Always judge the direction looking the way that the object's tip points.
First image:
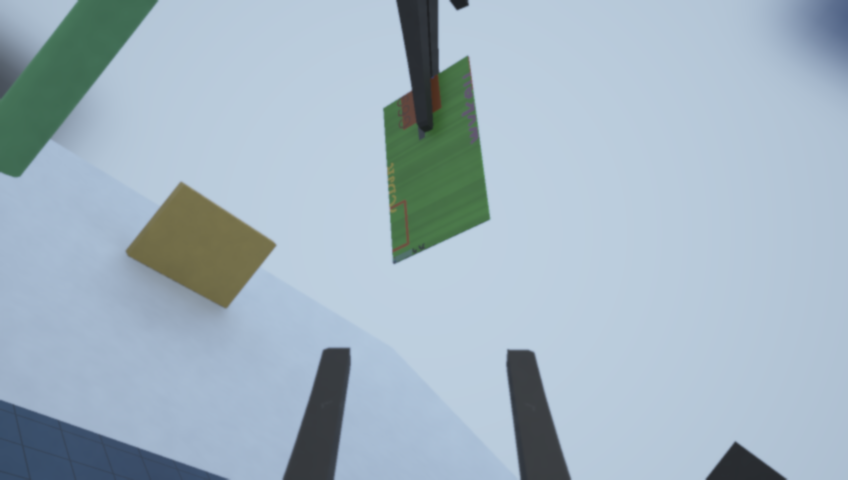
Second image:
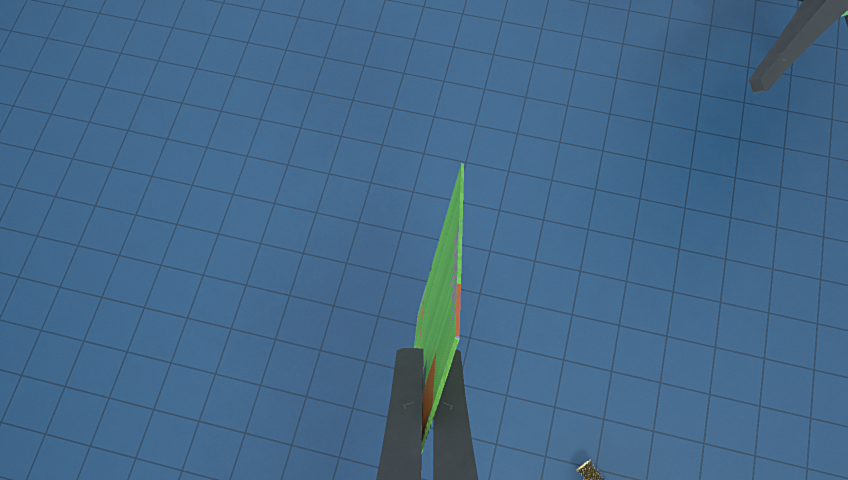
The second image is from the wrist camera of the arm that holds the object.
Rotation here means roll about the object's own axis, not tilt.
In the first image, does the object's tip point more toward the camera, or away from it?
Toward
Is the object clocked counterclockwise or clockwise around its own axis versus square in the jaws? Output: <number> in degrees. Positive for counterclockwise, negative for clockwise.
-13
